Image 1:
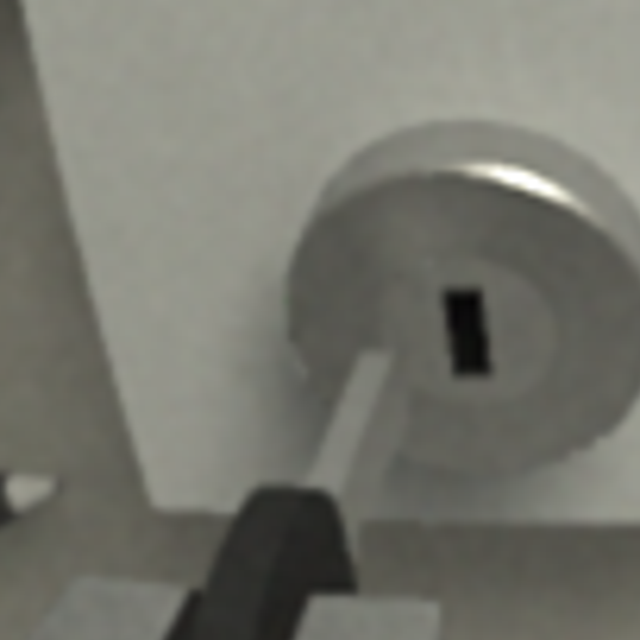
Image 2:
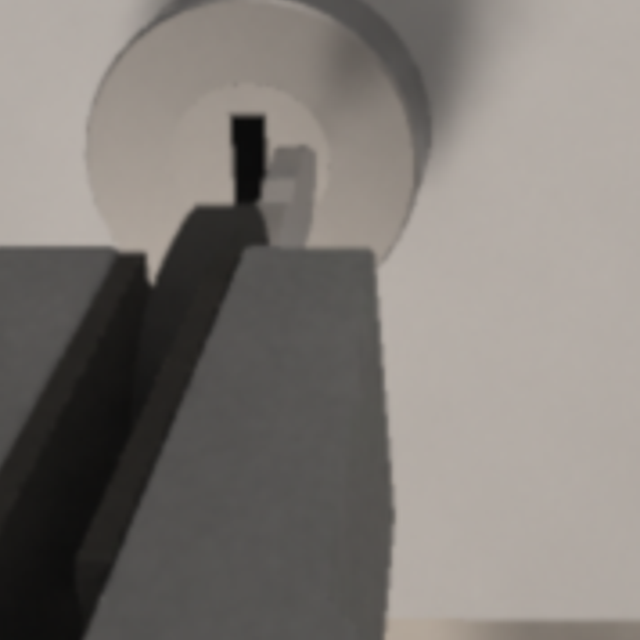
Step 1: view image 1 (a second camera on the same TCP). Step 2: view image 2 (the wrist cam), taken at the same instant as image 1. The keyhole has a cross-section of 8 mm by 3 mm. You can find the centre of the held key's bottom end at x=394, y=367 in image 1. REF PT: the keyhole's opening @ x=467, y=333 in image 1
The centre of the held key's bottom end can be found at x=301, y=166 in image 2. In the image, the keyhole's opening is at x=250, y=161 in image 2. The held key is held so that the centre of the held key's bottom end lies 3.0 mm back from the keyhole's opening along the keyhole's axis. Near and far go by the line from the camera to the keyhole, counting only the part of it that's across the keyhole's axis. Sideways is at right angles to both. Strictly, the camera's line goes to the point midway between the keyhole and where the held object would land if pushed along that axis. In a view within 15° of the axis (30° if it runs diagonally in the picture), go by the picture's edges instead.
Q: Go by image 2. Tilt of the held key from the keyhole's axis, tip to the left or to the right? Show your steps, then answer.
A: Tip at x=301, y=166
10 mm back along its center line: x=276, y=228
If it were straight, that would be at x=267, y=228
The difference has a component of 7.3 px to the right
At about 13.82 px/mm, that's 7.3 / 13.82 = 0.5 mm
Its rear end leans asin(0.5 / 10) = 3° that way, so its tip points to the left
Answer: left

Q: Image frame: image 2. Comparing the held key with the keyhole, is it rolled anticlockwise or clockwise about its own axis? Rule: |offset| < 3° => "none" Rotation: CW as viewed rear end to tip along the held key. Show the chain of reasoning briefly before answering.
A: Across its tip, its midline runs from x=287, y=166 to x=316, y=165
Matched to the keyhole, that would run from x=287, y=166 to x=316, y=165
So it's rolled about 0°
Answer: none

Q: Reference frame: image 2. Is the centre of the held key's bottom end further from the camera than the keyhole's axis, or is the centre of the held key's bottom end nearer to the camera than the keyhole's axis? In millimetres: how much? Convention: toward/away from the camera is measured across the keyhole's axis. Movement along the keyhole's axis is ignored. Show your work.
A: Image 2: tip at x=301, y=166, keyhole at x=250, y=161
Image 1: tip at x=394, y=367, keyhole at x=467, y=333
Let g be the gap along the axis, d the offset away from image 2's camera, and s the offset to the right in image 2
s ≈ 3.8 mm
In image 2 it looks -1.7 mm out along the axis: 0.49 g + 0.87 d - 0.03 s = -1.7
In image 1 it looks 3.6 mm out along the axis: 0.6 g - 0.77 d - 0.21 s = 3.6
Solving: g = 2.9 mm, d = -3.5 mm
Answer: nearer, 3.5 mm
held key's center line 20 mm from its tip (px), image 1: x=321, y=559
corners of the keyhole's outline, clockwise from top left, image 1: x=441, y=287, x=482, y=287, x=492, y=376, x=453, y=376
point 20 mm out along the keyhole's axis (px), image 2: x=166, y=294
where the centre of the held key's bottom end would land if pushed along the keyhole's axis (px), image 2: x=310, y=149
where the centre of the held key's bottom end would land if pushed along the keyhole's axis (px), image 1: x=401, y=342
